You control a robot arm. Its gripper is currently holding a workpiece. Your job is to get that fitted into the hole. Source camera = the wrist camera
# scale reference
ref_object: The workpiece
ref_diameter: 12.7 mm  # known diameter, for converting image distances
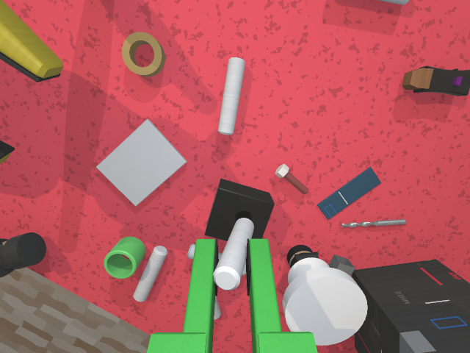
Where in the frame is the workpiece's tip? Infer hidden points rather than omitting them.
(244,225)

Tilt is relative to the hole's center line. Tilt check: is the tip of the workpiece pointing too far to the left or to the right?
right

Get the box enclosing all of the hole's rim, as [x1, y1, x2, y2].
[233, 210, 253, 229]

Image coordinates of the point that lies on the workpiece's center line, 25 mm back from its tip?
(238,245)

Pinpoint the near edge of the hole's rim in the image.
(242,210)

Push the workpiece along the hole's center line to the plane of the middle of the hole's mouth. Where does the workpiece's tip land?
(243,210)

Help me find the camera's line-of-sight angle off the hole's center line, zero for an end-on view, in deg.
24 deg

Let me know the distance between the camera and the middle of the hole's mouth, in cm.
19.8 cm

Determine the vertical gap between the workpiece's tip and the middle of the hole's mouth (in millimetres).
27.2 mm

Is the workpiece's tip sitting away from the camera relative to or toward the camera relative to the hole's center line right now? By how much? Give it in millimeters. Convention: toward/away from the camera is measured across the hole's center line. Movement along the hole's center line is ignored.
Toward, 8.3 mm

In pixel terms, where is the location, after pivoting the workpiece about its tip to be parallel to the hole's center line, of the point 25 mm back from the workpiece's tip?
(246,244)

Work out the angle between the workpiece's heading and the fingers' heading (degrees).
24 deg

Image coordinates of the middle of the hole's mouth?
(243,220)
